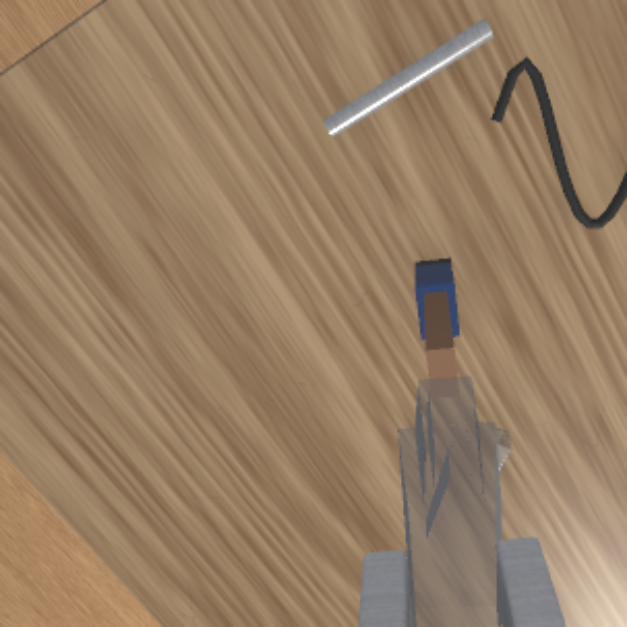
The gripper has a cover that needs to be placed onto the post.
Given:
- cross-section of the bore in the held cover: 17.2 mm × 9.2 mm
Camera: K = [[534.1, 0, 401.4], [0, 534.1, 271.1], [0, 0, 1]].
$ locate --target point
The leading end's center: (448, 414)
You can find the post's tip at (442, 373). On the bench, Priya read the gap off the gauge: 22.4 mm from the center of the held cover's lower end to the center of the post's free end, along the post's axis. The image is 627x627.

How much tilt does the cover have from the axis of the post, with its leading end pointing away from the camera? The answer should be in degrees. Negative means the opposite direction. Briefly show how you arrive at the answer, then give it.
If it were straight, the cover would be seen about 33° from end-on
It's seen about 31° from end-on
Its back end leans 33 - 31 = 2° nearer to the camera, so its leading end points further from the camera
Answer: 2

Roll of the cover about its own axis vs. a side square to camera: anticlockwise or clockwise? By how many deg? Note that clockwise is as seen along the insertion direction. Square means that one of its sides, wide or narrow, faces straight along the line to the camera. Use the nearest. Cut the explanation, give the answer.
3 degrees anticlockwise

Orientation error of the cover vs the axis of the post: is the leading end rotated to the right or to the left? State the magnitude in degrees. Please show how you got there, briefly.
Leading end at (448, 414)
50 mm back along its center line: (454, 561)
If it were straight, that would be at (462, 569)
The difference has a component of 7.5 px to the left
At about 5.5 px/mm, that's 7.5 / 5.5 = 1.4 mm
Its back end leans asin(1.4 / 50) = 2° that way, so its leading end points to the right
Answer: 2 degrees right

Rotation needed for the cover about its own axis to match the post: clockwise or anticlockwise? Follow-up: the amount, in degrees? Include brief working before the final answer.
Across its leading end, its midline runs from (422, 415) to (475, 412)
Matched to the post, that would run from (422, 416) to (475, 412)
So it's rolled about 0°
Answer: 0 degrees
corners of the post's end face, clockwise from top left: (425, 350), (454, 347), (459, 395), (431, 398)
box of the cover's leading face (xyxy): [417, 375, 478, 451]
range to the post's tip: 17.0 cm
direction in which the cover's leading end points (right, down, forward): [0.06, -0.28, 0.96]
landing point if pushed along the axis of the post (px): (444, 373)
